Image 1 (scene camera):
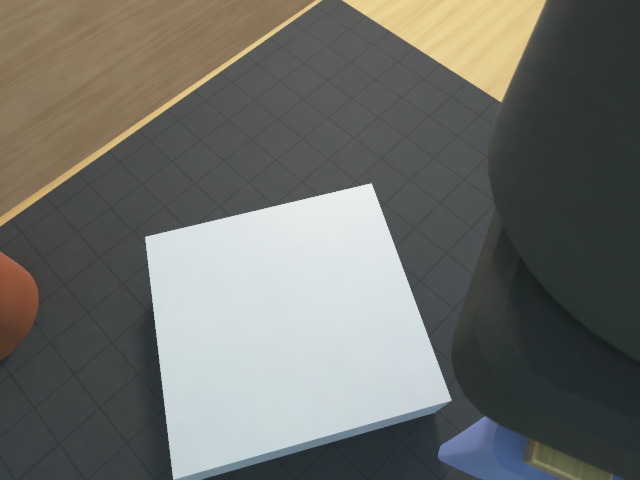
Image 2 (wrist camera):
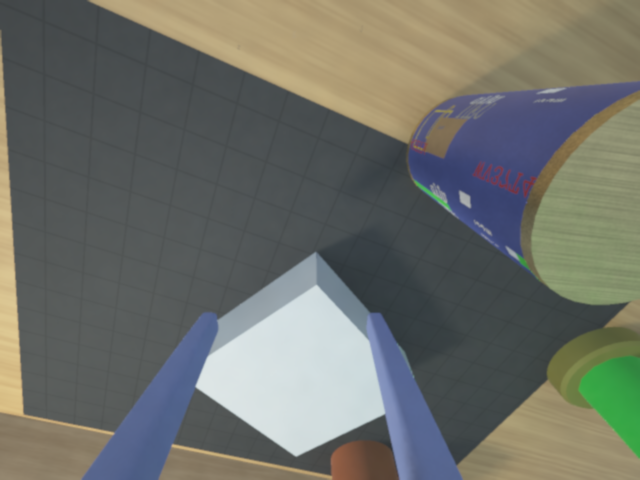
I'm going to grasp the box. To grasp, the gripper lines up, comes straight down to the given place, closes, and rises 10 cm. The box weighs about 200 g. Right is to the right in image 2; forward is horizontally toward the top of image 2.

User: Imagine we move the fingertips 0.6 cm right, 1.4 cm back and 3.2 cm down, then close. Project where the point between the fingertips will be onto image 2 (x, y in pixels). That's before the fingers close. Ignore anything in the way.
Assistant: (306, 303)

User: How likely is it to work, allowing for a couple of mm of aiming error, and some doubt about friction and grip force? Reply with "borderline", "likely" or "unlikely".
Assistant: unlikely
